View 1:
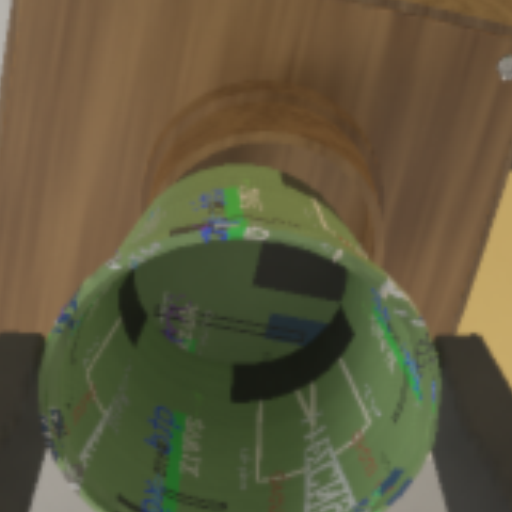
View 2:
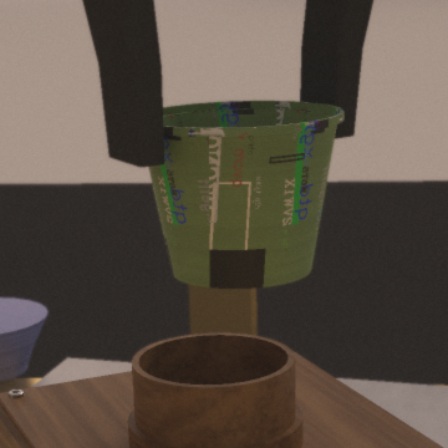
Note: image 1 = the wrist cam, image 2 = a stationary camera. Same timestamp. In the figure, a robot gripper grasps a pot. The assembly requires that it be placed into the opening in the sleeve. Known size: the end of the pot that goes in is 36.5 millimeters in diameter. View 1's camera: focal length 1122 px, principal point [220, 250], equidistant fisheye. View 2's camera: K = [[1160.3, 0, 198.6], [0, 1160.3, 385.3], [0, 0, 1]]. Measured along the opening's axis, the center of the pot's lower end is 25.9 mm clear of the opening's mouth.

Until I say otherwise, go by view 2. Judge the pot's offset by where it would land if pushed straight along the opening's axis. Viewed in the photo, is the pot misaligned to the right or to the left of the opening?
Right
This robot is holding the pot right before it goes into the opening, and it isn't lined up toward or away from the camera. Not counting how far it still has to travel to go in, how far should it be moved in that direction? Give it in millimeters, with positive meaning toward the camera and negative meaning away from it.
-4.2 mm
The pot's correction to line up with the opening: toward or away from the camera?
Away
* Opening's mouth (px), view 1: [264, 245]
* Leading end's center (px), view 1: [240, 269]
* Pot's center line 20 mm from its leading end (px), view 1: [240, 332]
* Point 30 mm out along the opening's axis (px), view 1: [267, 326]
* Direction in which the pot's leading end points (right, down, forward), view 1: [0.02, -0.44, 0.90]
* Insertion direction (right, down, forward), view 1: [0.02, -0.44, 0.90]
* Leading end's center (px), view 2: [241, 270]
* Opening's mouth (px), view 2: [213, 358]
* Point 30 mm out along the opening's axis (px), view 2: [210, 251]
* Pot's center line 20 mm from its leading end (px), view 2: [239, 194]
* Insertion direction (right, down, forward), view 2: [0.03, 0.94, 0.35]
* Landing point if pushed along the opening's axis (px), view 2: [243, 362]
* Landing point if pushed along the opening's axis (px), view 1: [240, 205]
